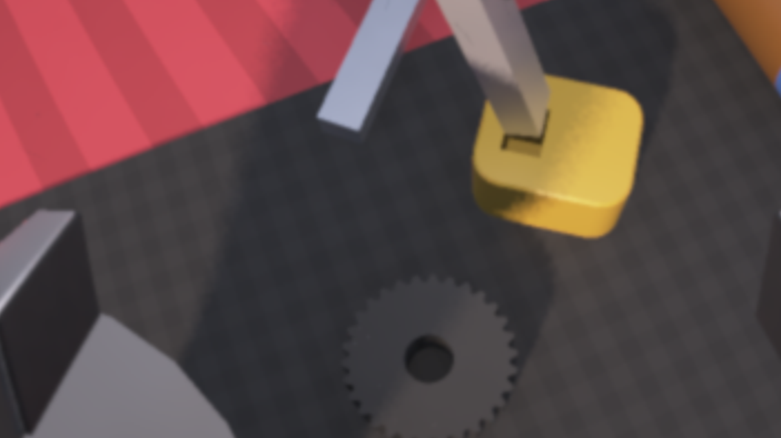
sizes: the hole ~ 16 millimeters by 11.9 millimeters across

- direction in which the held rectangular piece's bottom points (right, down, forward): [0.31, 0.49, 0.81]
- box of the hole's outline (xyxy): [500, 101, 550, 157]
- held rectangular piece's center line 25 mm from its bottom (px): [507, 65]

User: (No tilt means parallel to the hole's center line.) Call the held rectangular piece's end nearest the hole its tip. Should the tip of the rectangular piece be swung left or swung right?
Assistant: It should be swung left.

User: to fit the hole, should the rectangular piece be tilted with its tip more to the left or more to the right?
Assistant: left
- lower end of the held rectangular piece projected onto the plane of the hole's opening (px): [526, 127]
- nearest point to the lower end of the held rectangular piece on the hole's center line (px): [527, 114]

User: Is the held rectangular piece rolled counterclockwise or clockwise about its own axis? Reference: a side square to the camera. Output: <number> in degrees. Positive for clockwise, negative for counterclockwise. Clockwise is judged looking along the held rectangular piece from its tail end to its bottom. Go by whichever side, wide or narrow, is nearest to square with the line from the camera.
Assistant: 32

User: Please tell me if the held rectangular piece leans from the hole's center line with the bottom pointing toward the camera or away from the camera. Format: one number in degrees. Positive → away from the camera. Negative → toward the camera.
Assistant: -1

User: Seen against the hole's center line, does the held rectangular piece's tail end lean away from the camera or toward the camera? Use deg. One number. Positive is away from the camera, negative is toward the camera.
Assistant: 1
